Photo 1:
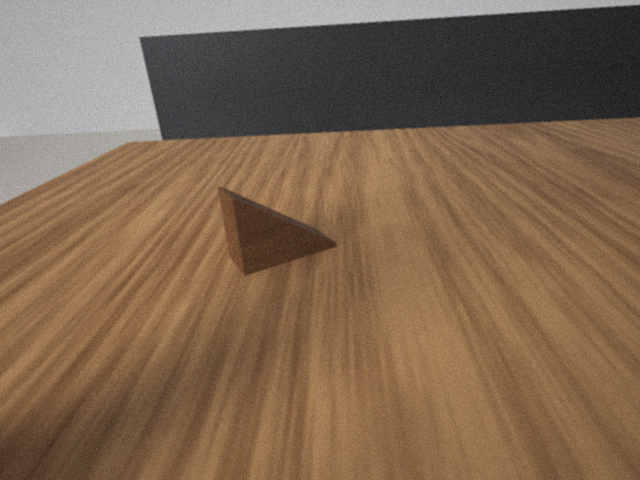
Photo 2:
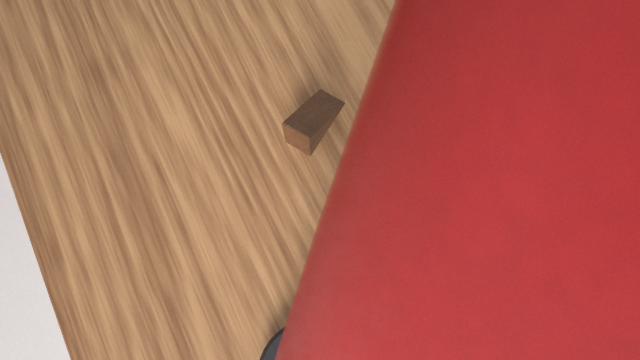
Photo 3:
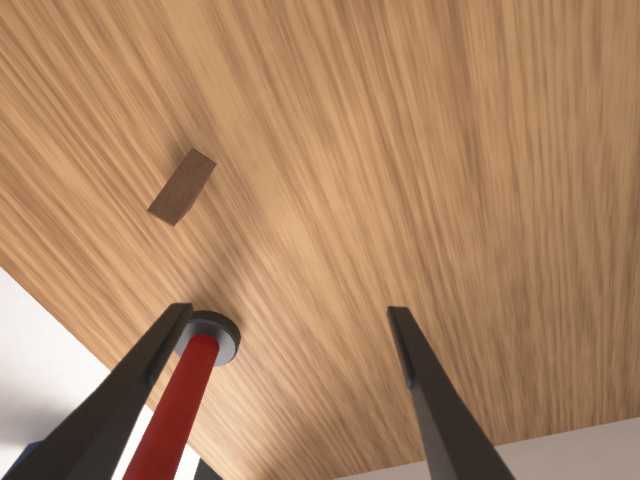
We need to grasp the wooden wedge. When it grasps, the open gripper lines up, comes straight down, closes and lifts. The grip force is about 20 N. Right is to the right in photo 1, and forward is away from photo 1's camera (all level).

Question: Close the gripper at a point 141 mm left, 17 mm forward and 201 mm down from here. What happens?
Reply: It slips out as the fingers close.
